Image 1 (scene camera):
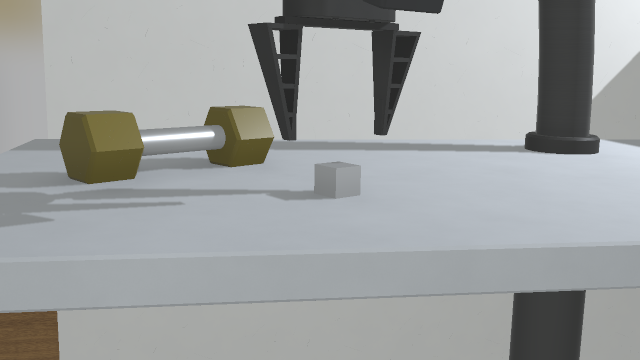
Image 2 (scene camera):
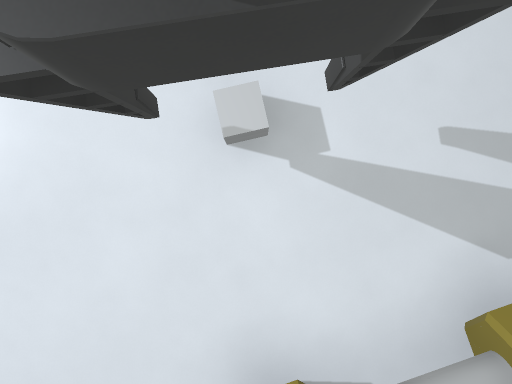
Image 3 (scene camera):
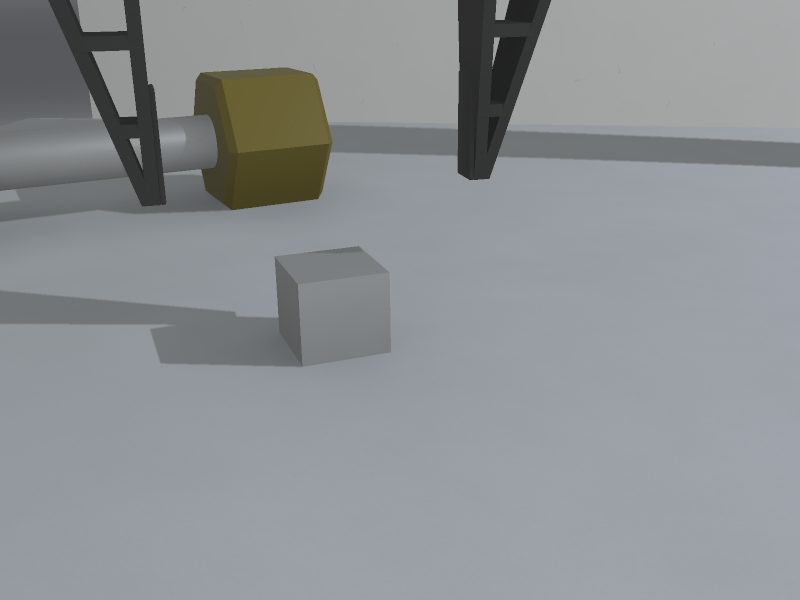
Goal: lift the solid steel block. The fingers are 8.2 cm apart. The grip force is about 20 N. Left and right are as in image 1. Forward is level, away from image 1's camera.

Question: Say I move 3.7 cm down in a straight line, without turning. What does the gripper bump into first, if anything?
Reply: Nothing
